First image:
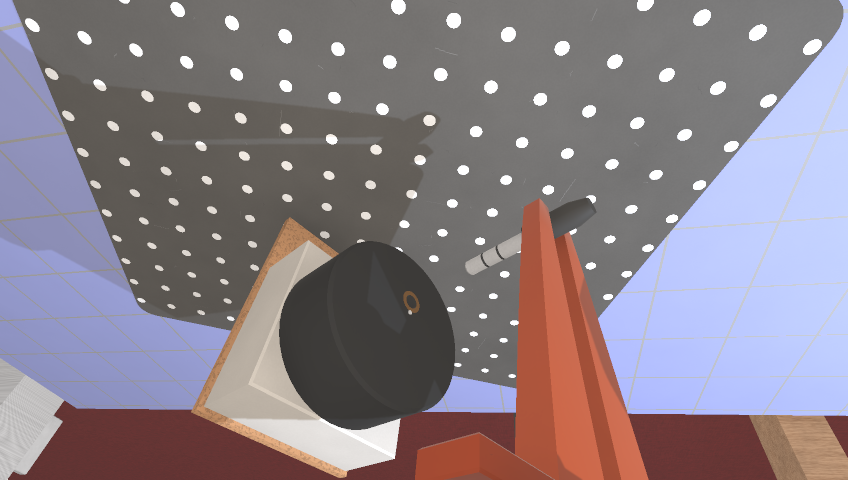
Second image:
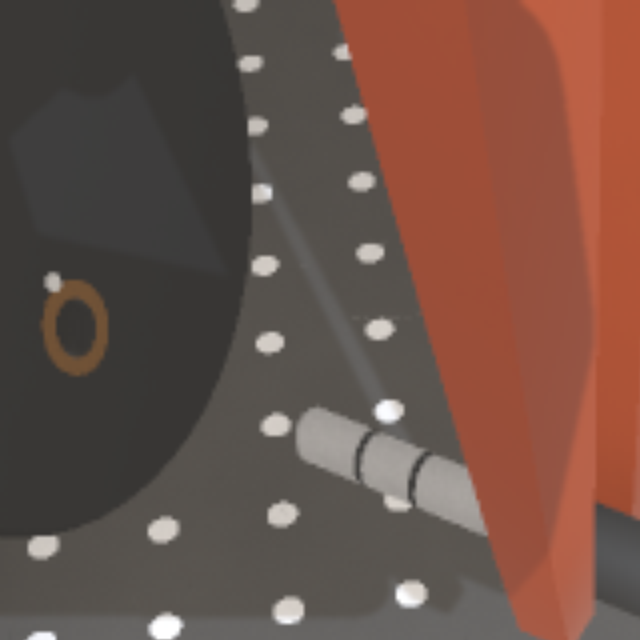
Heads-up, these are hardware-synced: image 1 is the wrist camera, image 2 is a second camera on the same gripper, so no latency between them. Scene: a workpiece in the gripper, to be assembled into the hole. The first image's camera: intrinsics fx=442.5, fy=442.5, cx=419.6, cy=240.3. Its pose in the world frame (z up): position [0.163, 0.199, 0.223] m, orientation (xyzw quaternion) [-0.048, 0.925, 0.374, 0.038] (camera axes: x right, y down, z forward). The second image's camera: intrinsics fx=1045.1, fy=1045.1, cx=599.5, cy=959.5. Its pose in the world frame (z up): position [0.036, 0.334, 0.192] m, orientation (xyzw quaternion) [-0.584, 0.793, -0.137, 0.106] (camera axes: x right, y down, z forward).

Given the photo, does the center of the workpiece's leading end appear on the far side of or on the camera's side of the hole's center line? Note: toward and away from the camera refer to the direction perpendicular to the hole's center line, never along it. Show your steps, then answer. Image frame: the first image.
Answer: The first image: leading end at (468, 269), hole at (411, 301)
The second image: leading end at (305, 431), hole at (76, 328)
Let g be the gap along the axis, d the offset away from the first image's camera, and s the offset downward in the first image
s ≈ -1.6 mm
In the first image it looks 28.0 mm out along the axis: 0.81 g + 0.59 d = 28.0
In the second image it looks 1.3 mm across the axis (down is positive): 0.98 d + 0.2 s = 1.3
Solving: g = 33.4 mm, d = 1.7 mm
Final answer: Far side
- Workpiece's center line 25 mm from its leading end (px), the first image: (517, 243)
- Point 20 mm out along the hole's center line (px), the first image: (444, 285)
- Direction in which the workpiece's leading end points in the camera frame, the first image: [-0.73, 0.44, 0.51]
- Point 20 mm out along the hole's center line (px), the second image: (207, 380)
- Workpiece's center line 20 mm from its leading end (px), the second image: (446, 489)
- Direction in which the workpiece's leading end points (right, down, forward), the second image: [-0.89, -0.43, 0.15]
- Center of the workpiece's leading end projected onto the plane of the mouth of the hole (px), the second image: (85, 343)
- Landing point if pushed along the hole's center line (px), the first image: (411, 297)
